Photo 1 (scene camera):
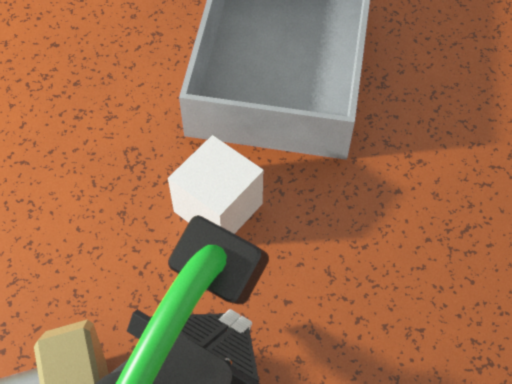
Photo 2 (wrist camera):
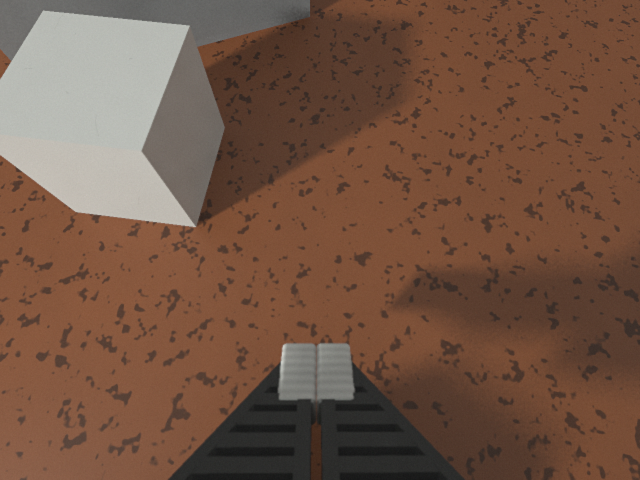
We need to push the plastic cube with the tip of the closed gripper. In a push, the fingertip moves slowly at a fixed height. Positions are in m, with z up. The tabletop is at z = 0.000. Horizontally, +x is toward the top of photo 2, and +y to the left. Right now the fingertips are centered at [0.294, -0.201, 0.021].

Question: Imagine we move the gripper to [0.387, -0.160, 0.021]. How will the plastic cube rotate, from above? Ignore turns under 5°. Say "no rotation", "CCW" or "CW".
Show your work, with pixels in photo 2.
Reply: The push goes from [316, 355] to [200, 81].
In photo 2, it goes mostly up.
The center of mass is at [126, 128]. Projected to the push's height, it's at [129, 132].
The push's line passes right of the center of mass.
Pushing up, right of the center of mass, turns it counterclockwise.
Answer: CCW
